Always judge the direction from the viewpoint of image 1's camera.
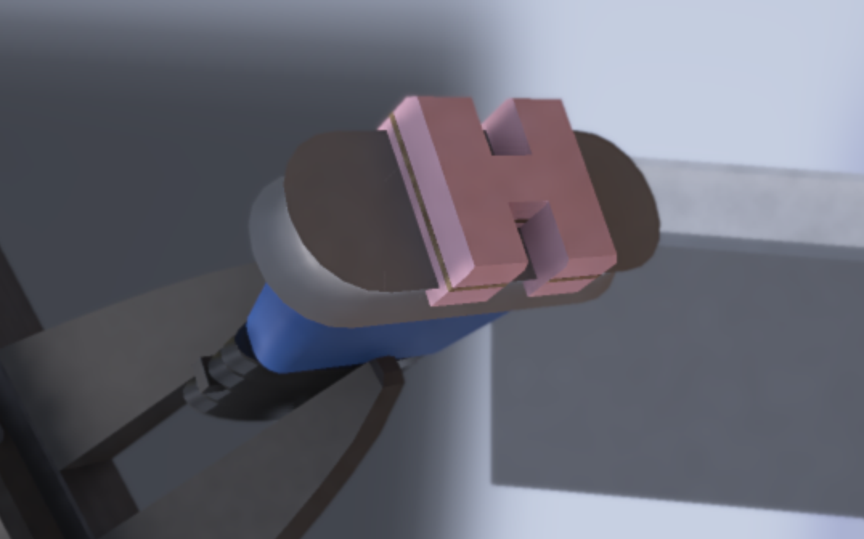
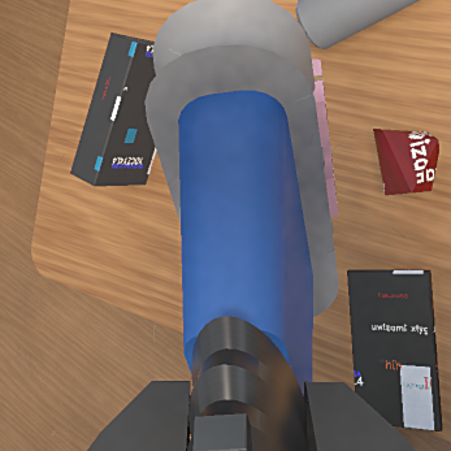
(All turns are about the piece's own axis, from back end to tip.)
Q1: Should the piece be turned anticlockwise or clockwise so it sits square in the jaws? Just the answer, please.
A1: Anticlockwise
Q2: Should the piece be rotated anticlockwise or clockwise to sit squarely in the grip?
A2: Anticlockwise
